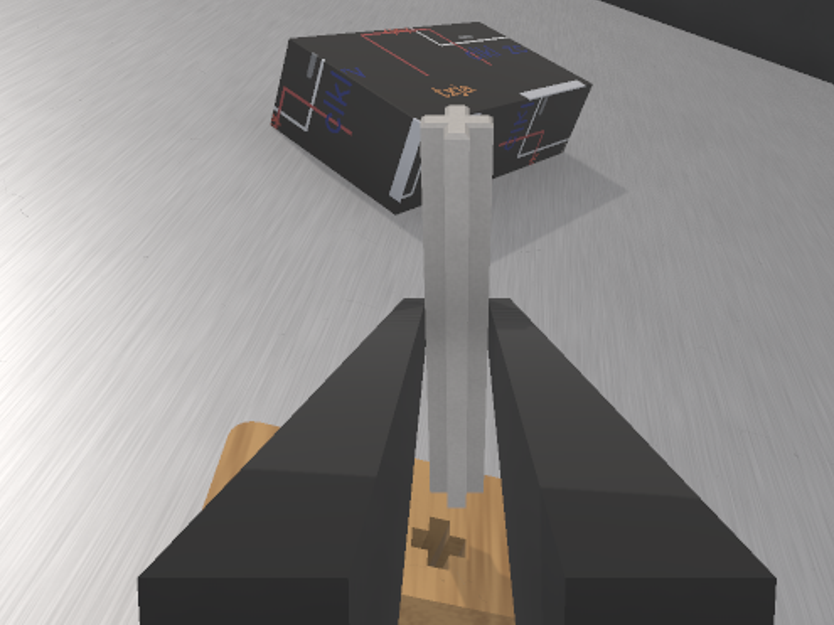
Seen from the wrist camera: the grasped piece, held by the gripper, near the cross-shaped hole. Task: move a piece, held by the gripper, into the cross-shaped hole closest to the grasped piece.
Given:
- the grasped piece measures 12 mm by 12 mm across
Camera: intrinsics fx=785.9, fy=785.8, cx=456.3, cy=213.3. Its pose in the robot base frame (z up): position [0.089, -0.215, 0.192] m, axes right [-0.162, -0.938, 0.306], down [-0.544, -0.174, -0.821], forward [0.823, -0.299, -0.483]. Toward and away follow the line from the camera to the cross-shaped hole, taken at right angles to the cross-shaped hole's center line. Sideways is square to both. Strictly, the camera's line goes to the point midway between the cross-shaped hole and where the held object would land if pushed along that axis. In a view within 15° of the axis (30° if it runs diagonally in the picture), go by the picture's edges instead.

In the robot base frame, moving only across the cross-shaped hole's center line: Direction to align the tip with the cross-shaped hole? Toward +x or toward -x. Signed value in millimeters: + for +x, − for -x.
-5.8
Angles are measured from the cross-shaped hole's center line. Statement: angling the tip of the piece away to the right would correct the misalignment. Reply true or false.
false
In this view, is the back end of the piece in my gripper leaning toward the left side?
Yes
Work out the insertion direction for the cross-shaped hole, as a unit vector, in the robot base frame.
[0.00, 0.00, -1.00]
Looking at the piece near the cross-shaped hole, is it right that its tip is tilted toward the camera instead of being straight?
No
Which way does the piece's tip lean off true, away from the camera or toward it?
Away
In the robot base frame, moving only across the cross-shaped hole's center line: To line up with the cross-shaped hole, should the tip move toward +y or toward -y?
+y
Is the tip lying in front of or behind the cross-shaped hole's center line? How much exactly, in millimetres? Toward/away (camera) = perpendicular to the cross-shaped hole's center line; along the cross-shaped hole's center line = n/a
5.7 mm behind
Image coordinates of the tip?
(456, 487)
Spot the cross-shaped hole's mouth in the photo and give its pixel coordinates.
(439, 542)
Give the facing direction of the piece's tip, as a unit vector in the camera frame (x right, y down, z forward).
[0.00, 0.85, 0.53]
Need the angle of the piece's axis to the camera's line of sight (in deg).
38
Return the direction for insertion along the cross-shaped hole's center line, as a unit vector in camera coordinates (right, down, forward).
[-0.31, 0.82, 0.48]
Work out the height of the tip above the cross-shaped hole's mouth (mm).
12.2
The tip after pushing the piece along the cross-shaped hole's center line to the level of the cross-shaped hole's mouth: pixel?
(440, 521)
